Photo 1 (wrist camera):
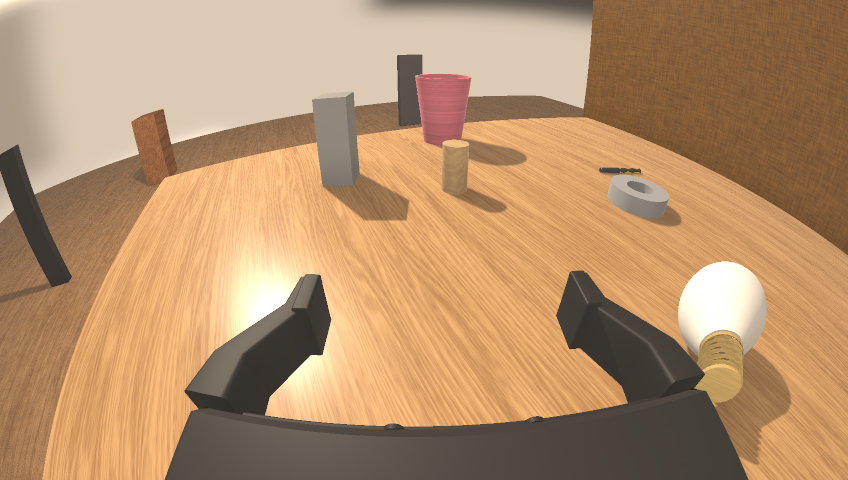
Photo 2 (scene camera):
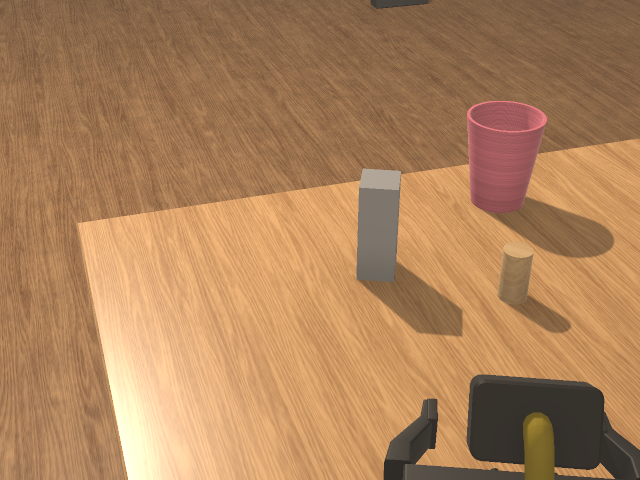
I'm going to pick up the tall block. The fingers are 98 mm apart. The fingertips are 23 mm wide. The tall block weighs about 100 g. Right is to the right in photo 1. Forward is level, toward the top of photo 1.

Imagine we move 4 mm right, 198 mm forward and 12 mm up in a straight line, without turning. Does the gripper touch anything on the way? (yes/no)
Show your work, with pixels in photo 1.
Path of the gripper's tip: (447, 298) to (439, 133)
Height above the table: 50 mm to 62 mm
Nothing is in the way.
Answer: no
